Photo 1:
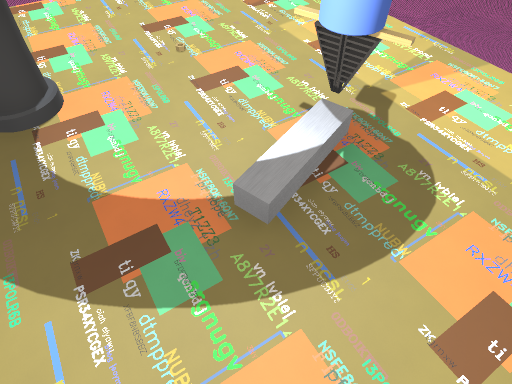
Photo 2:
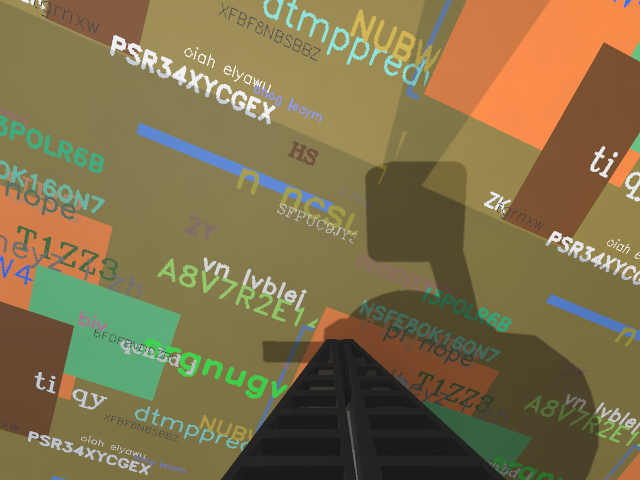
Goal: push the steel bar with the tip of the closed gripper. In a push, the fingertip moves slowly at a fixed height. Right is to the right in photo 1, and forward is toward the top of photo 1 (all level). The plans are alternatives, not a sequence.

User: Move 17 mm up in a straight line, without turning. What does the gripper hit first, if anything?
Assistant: Nothing

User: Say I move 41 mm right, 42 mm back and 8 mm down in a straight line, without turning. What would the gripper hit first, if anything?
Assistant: Nothing

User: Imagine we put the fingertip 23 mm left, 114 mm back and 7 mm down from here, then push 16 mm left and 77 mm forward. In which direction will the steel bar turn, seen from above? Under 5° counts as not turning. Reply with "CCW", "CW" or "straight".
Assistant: CCW

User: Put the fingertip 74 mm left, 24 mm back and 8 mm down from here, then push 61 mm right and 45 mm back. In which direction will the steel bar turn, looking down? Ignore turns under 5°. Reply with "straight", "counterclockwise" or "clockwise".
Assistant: clockwise

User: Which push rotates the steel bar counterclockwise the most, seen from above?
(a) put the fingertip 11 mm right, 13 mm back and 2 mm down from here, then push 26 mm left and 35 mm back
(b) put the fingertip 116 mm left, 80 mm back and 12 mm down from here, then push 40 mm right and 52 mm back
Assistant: (b)

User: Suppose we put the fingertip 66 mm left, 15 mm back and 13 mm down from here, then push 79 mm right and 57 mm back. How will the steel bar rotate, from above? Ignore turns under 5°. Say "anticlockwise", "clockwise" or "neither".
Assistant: clockwise

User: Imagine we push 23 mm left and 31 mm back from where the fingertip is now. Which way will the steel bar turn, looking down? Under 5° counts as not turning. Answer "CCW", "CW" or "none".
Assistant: none

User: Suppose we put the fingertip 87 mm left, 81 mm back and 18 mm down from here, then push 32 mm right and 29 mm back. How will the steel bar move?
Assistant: It slides, and turns counterclockwise by about 20° (seen from above).

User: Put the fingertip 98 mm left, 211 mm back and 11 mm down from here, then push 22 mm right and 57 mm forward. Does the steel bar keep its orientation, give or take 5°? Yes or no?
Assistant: Yes

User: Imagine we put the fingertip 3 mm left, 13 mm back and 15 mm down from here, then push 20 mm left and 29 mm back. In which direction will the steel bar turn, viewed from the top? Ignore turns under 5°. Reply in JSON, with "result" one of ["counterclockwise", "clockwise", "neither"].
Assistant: {"result": "neither"}

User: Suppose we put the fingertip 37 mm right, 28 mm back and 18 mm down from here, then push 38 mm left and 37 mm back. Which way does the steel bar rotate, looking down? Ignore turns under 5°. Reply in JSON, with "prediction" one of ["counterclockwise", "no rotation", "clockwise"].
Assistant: {"prediction": "no rotation"}
